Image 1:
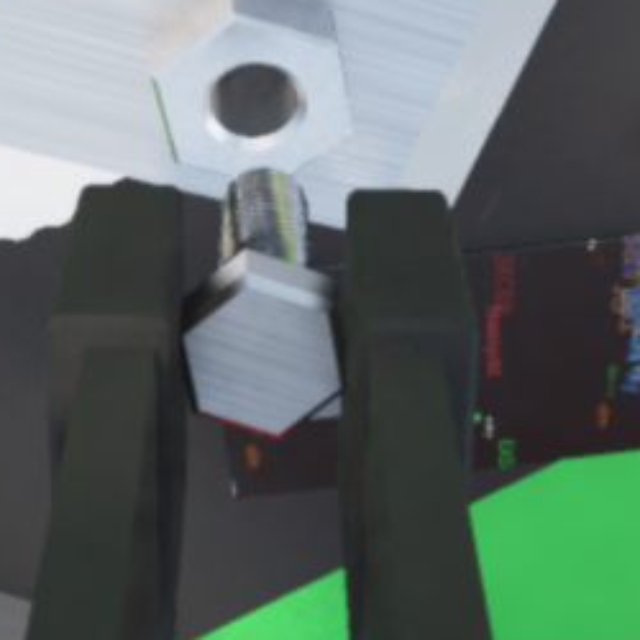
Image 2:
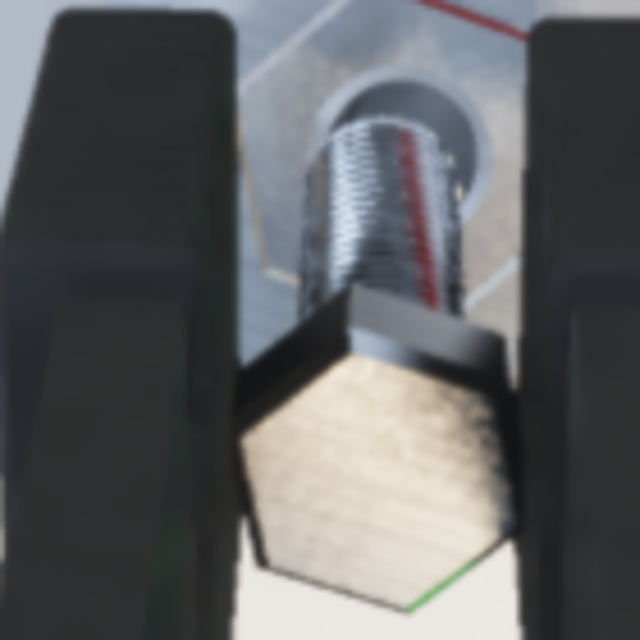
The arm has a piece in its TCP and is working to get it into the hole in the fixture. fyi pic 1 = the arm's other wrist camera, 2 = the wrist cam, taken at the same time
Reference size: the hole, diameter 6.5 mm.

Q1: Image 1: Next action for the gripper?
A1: Tilt the piece's tail end 2.5 degrees right and 17.6 degrees to the far side, pivoting on its leading end. Then push it straight in.
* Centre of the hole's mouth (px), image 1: (254, 106)
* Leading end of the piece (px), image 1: (264, 205)
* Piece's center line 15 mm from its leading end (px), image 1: (263, 290)
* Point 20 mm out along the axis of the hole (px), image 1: (275, 282)
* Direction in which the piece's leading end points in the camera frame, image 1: [-0.08, -0.44, 0.89]
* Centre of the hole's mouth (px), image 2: (400, 156)
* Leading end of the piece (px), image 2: (382, 183)
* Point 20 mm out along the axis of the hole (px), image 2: (361, 201)
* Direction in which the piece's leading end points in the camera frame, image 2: [-0.08, -0.44, 0.89]
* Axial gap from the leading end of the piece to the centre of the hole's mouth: 11.9 mm
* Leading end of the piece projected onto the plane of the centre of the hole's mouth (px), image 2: (404, 158)
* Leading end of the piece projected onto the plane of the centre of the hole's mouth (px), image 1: (252, 106)
